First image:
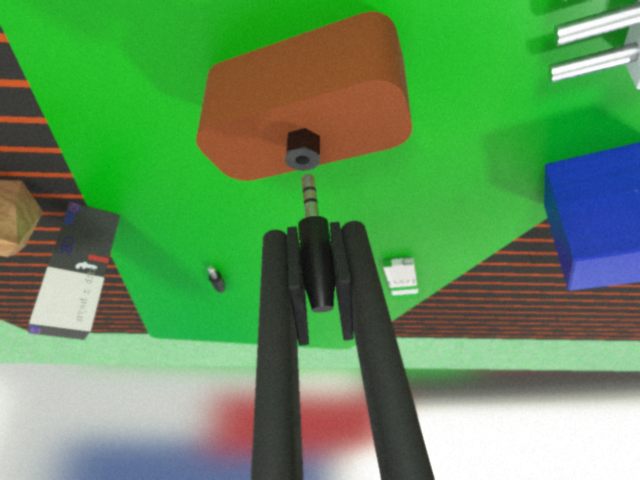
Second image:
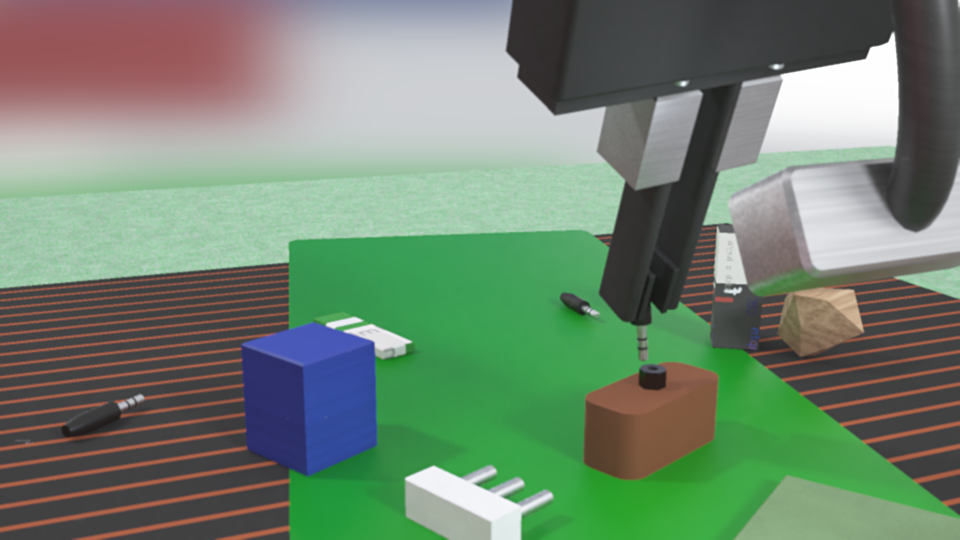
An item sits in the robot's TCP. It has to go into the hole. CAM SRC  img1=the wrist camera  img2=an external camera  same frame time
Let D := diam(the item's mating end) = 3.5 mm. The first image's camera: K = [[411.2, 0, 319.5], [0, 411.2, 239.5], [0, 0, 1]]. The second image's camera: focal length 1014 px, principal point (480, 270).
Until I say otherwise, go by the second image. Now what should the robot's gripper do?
Swing the item's back end 6° right and 3° to the far side, pivoting on its leading end. Shift the item 3.5 mm right and 2.7 mm to the near side. Then push it straight in.
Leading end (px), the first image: (307, 176)
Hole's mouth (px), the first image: (302, 160)
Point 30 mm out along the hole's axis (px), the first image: (299, 268)
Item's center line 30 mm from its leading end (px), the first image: (319, 284)
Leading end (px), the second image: (643, 359)
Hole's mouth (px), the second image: (652, 368)
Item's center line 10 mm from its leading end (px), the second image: (641, 333)
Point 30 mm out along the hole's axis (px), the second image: (657, 286)
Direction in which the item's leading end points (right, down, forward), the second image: [0.10, 0.95, 0.29]
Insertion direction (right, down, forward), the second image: [-0.01, 0.97, 0.25]
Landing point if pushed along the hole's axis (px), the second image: (643, 365)
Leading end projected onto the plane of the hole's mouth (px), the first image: (307, 170)

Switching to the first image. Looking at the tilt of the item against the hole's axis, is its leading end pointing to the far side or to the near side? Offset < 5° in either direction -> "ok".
ok
